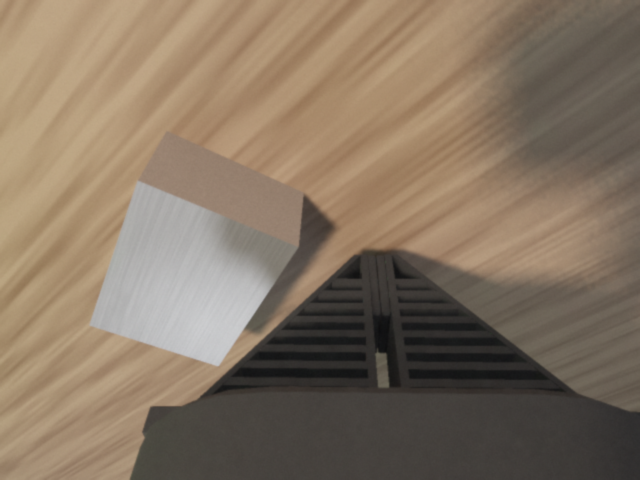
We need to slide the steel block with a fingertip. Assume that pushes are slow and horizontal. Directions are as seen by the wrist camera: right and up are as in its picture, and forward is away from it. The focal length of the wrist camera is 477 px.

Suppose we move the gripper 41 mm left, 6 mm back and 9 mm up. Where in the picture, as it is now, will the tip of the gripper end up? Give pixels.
[216, 240]

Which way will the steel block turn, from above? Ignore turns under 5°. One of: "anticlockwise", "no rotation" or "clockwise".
anticlockwise
